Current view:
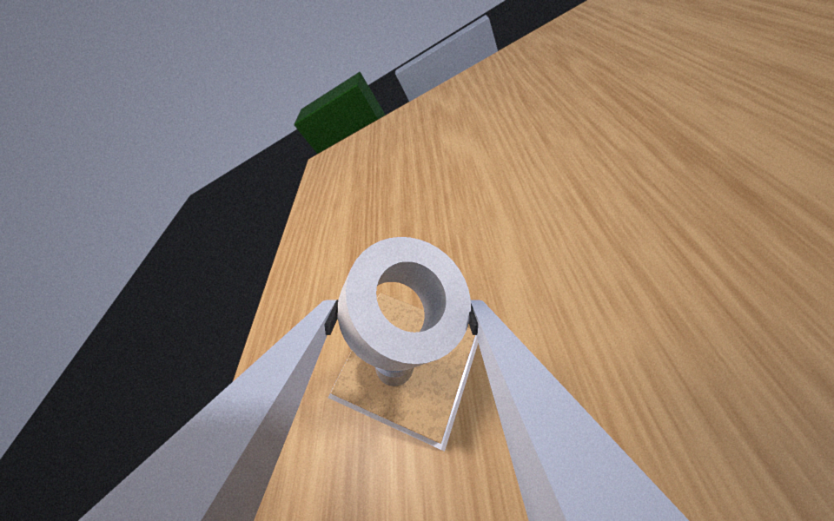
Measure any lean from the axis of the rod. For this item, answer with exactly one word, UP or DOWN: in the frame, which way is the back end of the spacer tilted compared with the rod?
DOWN
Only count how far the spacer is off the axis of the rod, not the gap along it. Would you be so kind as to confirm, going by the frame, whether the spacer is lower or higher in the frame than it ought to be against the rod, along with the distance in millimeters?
Higher, 5 mm
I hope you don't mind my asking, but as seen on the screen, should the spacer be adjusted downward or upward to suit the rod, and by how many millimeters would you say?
Downward, 5 mm
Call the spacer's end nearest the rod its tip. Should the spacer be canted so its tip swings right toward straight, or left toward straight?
Right
